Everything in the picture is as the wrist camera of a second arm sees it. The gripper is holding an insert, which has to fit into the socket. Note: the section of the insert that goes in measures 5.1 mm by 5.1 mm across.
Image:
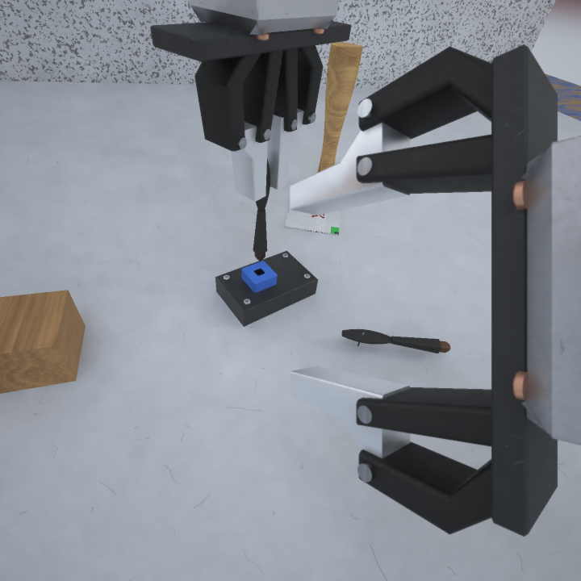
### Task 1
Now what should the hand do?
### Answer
Twist the insert 4° clockwise, as seen from its tail end. Then guide it straight in.
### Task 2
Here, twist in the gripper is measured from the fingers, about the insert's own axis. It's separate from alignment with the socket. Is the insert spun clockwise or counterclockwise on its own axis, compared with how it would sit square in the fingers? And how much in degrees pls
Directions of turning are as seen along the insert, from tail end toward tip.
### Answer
Unclear from this view: somewhere between 44° clockwise and 0°. I'd look again from closer, or from another side.
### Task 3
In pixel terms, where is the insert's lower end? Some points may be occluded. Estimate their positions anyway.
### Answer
(259, 258)
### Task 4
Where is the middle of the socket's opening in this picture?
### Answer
(259, 272)
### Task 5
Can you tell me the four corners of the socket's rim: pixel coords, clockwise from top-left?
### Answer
(253, 271), (260, 268), (265, 273), (258, 276)
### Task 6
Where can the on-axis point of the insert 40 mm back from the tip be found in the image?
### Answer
(261, 201)
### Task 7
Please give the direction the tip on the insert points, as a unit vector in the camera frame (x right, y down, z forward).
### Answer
[-0.09, 0.72, 0.69]
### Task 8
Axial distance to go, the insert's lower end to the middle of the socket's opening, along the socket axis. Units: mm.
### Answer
11 mm
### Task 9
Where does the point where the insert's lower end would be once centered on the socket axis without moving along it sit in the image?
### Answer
(259, 259)
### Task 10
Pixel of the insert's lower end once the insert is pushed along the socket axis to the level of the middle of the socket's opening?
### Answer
(259, 271)
